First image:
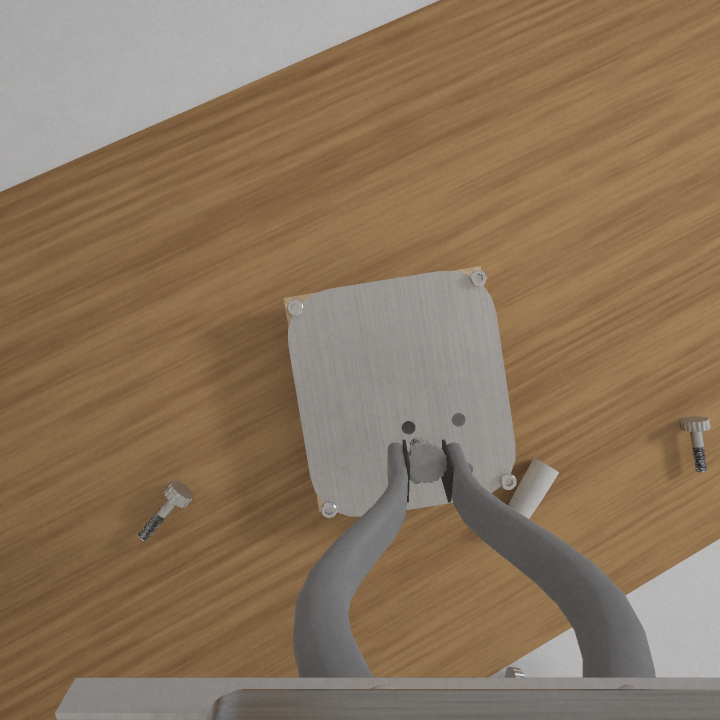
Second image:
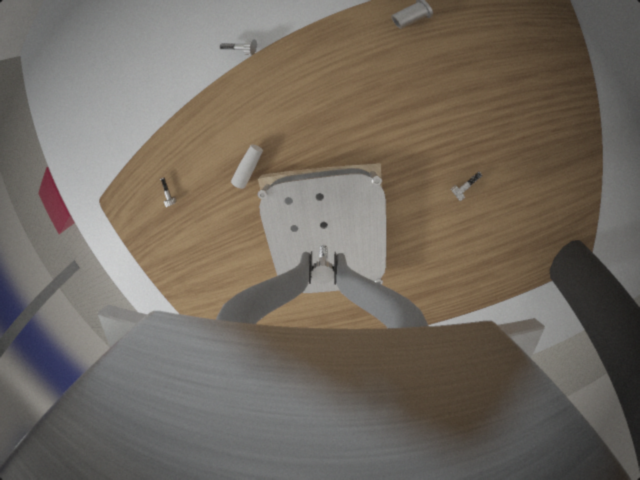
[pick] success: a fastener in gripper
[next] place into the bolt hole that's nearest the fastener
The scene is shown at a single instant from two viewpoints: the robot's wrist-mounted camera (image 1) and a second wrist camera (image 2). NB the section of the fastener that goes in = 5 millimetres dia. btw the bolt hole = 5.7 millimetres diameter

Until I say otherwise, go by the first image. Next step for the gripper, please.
It's lined up and straight, so slide it straight in.
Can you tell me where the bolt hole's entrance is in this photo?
(408, 427)
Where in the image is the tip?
(417, 443)
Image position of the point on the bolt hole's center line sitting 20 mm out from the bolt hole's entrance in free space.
(414, 438)
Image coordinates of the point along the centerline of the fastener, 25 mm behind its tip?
(427, 462)
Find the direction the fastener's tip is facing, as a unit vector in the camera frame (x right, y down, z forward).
[0.00, -0.05, 1.00]
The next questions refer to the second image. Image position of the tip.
(323, 247)
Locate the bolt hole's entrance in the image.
(323, 225)
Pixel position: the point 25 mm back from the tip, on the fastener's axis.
(322, 274)
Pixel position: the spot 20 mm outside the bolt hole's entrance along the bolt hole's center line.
(323, 240)
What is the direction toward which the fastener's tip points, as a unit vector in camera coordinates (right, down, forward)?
[0.02, -0.51, 0.86]
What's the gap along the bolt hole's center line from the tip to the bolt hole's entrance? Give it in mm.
29.2 mm
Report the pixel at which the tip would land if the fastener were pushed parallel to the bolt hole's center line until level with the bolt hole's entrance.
(323, 225)
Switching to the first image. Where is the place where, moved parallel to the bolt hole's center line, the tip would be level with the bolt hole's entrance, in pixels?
(408, 427)
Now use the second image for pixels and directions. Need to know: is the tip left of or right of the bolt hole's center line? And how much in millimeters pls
0.0 mm
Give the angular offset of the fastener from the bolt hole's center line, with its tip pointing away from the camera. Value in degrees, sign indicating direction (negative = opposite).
0
